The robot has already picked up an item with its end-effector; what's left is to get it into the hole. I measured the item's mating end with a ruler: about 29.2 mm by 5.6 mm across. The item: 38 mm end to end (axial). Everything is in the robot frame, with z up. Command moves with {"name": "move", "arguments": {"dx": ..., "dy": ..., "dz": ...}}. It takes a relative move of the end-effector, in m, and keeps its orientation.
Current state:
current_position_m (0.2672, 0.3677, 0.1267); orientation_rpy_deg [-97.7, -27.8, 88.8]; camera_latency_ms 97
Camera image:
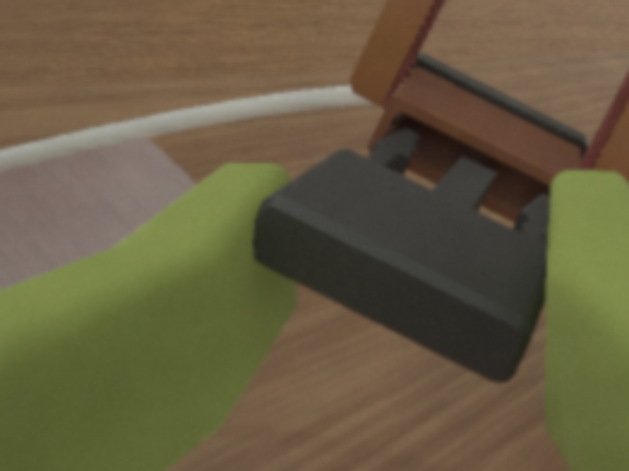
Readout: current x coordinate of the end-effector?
0.2672 m
